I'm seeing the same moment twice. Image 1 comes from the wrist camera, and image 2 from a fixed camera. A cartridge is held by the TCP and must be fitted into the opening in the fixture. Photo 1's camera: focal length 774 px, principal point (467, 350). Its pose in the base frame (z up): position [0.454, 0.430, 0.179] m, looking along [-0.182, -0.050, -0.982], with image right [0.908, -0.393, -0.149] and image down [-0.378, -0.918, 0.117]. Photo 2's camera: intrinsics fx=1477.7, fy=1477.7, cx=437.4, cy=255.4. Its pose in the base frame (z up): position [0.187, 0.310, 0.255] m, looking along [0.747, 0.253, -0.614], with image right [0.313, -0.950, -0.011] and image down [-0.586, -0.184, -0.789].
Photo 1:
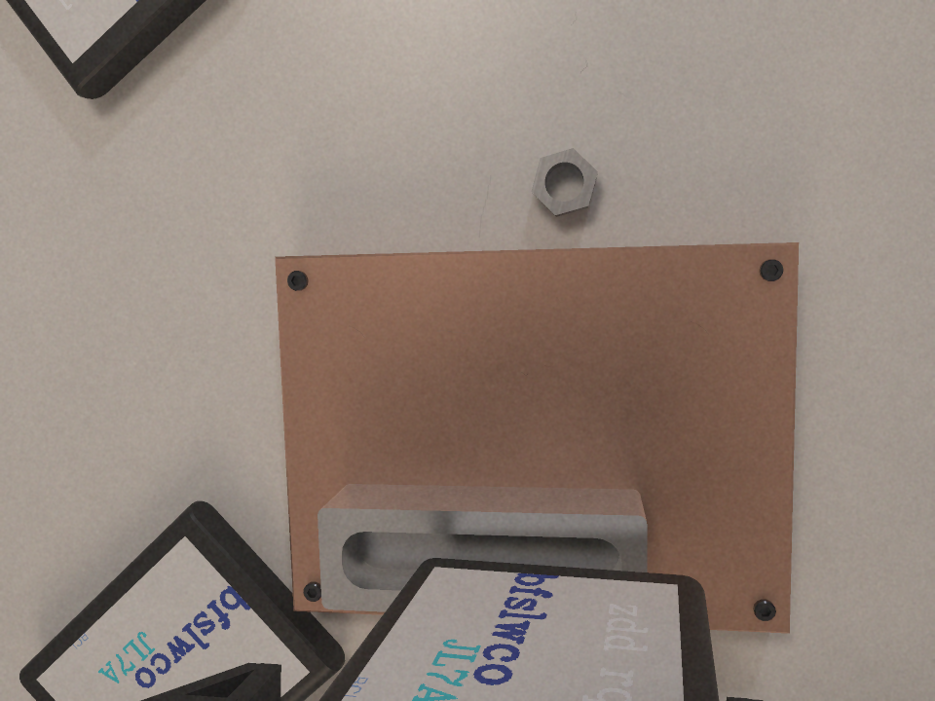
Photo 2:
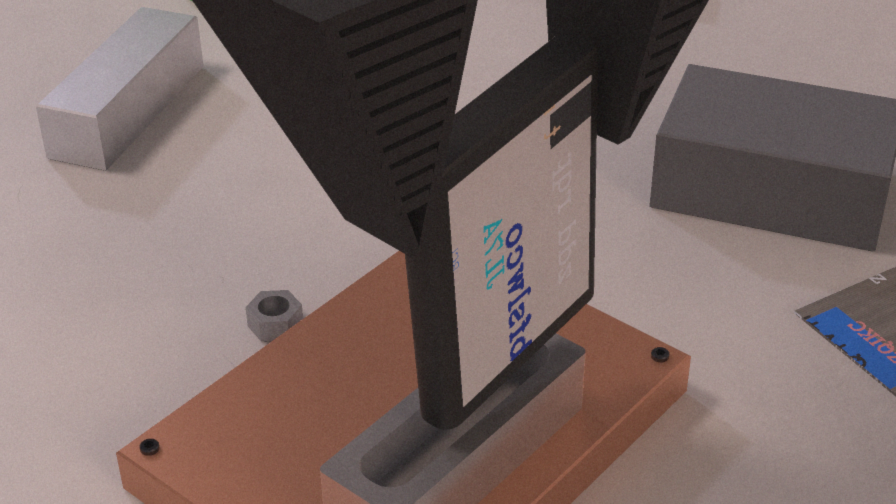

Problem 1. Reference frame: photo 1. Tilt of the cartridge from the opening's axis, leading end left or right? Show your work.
Leading end at (555, 590)
30 mm back along its center line: (530, 673)
If it were straight, that would be at (548, 672)
The difference has a component of 17.2 px left
At about 6.64 px/mm, that's 17.2 / 6.64 = 2.6 mm
Its rear end leans asin(2.6 / 30) = 5° that way, so its leading end points right
Answer: right
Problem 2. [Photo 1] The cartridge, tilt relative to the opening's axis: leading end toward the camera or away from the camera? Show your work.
If it were straight, the cartridge would be seen about 24° from end-on
It's seen about 26° from end-on
Its rear end leans 26 - 24 = 2° away from the camera, so its leading end points toward the camera
Answer: toward
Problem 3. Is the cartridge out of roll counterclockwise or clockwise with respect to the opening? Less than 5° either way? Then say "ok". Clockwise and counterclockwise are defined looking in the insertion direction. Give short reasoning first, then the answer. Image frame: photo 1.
Across its leading end, its midline runs from (421, 579) to (701, 601)
Matched to the opening, that would run from (421, 579) to (701, 601)
So it's rolled about 0°
Answer: ok
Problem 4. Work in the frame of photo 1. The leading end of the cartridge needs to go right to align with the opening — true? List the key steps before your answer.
Leading end at (555, 590), opening at (478, 564)
Gap along the axis ≈ 6.5 mm
Pushed straight in, it lands at (556, 576)
Its miss has a component of 79.4 px right
Scale that way ≈ 5.03 px/mm
Offset = 79.4 / 5.03 = 15.8 mm
Answer: no
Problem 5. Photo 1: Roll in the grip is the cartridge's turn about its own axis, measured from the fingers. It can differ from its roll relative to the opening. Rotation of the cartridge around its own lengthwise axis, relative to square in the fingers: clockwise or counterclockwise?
counterclockwise
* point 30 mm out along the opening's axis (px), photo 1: (453, 635)
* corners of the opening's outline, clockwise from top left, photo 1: (340, 530), (621, 538), (621, 599), (343, 588)
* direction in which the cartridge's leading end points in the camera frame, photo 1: [0.24, -0.13, 0.96]
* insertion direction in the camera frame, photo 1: [0.15, -0.12, 0.98]
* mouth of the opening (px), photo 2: (458, 407)
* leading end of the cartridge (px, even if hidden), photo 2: (510, 351)
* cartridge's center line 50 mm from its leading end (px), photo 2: (503, 177)
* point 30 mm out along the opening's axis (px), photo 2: (458, 301)
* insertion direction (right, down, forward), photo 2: [0.01, 0.79, 0.61]
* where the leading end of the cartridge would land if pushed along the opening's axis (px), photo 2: (509, 373)
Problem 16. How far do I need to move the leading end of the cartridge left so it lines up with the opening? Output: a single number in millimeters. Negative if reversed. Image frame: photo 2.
11.3
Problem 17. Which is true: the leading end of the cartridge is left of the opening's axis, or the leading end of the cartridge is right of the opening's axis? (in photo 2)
right
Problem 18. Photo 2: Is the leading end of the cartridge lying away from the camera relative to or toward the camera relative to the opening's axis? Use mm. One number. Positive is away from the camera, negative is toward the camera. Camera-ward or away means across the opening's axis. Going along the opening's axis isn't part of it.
11.2
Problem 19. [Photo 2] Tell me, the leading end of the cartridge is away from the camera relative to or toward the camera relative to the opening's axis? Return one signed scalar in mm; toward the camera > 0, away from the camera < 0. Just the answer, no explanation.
-11.2
